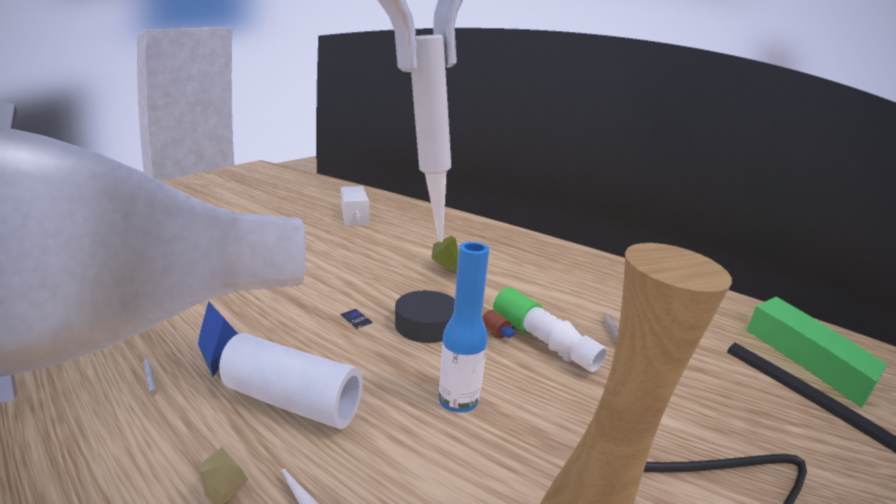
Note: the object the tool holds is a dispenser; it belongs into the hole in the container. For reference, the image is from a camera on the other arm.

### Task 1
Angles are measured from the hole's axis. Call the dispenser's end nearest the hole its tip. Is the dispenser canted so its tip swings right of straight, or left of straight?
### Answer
Right
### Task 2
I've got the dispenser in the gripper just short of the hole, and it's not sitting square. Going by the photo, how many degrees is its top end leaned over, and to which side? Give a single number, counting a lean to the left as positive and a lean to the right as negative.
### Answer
7°
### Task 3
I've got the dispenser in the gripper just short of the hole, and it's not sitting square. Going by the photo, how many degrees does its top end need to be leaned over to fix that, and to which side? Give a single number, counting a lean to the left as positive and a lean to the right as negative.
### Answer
-7°
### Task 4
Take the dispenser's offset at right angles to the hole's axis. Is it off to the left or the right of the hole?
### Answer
left
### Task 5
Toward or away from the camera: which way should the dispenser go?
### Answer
Away from the camera
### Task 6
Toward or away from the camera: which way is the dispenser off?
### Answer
Toward the camera
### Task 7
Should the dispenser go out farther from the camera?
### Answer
Yes
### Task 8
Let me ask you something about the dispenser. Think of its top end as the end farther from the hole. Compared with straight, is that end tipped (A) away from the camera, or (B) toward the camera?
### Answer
B
